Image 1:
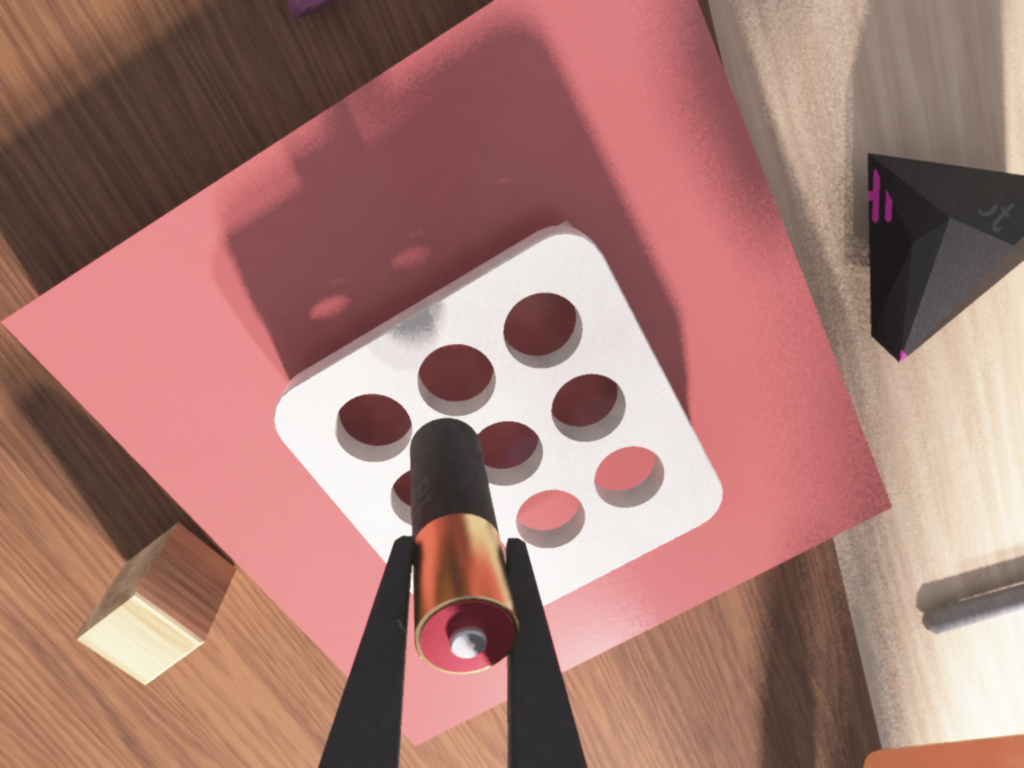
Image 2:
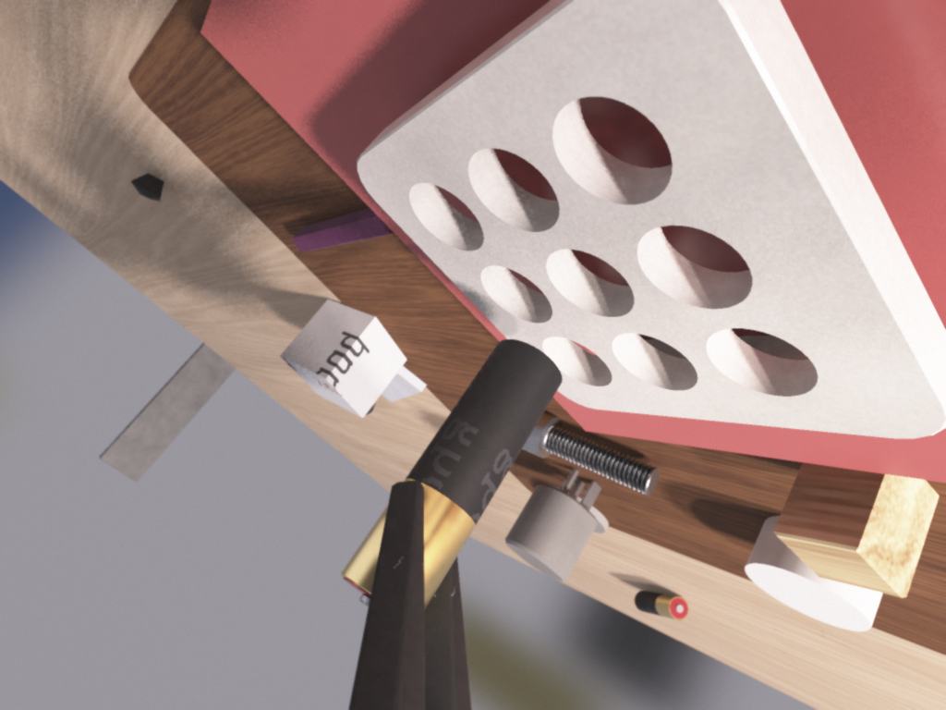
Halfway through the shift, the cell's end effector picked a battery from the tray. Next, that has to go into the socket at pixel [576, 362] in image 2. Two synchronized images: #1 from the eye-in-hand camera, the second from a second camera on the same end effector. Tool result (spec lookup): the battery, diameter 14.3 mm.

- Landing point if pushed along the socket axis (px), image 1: [445, 422]
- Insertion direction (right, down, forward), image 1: [-0.09, -0.39, 0.91]
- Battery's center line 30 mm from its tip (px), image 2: [445, 494]
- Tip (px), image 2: [529, 362]
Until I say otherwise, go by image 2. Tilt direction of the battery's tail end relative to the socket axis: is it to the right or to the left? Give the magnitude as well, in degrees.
Right, 1 degree
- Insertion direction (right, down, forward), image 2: [0.54, -0.77, 0.35]
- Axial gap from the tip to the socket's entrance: 11.6 mm
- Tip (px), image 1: [445, 447]
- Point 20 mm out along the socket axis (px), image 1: [363, 476]
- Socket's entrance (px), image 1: [373, 428]
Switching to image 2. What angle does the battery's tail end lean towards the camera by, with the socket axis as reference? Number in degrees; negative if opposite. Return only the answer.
+4
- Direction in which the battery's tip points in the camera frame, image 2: [0.52, -0.75, 0.41]
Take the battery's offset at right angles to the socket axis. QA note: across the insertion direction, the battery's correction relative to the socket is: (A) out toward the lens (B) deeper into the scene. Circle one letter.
B
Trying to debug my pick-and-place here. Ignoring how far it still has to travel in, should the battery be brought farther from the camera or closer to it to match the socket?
Farther
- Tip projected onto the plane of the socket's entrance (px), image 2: [559, 317]
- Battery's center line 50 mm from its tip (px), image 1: [467, 638]
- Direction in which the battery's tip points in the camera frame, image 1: [-0.15, -0.43, 0.89]
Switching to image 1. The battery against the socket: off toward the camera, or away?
toward the camera
